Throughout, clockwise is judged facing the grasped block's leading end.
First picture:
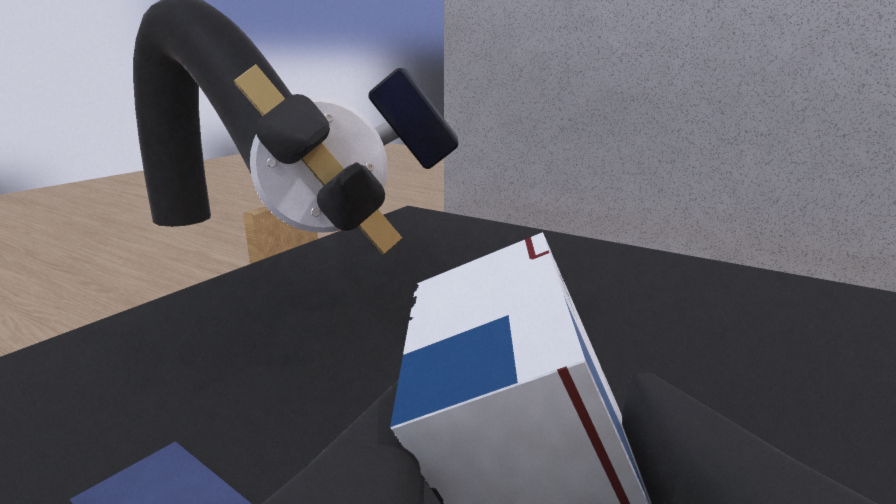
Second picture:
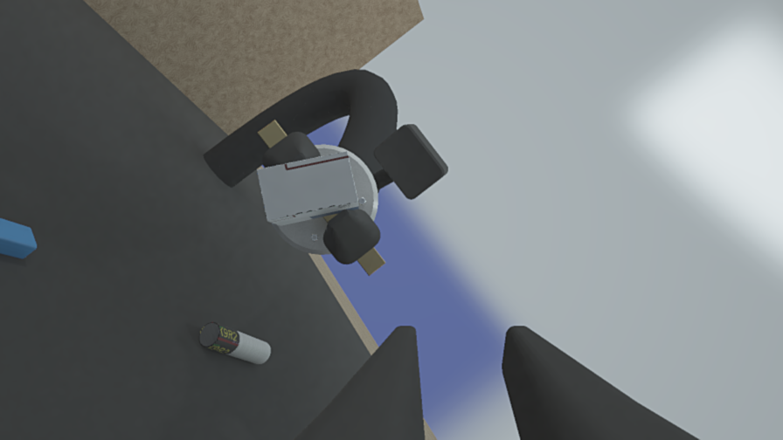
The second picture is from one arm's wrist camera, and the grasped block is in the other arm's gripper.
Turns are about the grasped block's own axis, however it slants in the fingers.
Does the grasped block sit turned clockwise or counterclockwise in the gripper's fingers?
clockwise
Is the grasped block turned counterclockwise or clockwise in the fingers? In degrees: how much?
25° clockwise
